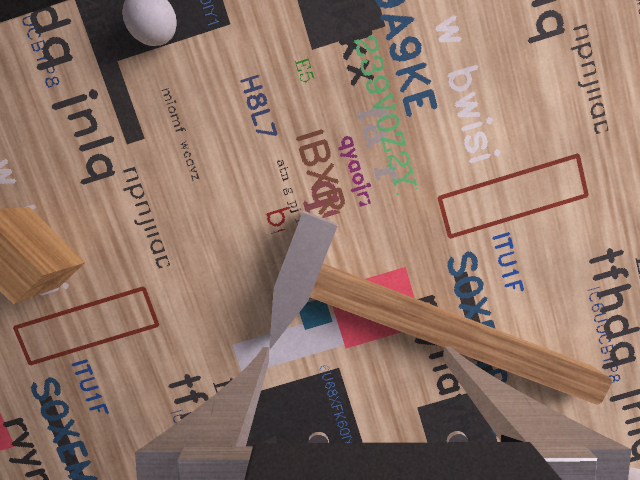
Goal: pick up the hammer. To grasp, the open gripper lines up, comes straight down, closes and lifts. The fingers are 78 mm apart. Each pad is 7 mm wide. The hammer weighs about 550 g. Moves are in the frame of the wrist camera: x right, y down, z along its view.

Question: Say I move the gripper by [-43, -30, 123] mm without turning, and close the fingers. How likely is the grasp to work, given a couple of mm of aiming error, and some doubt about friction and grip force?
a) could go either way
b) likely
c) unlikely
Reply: b
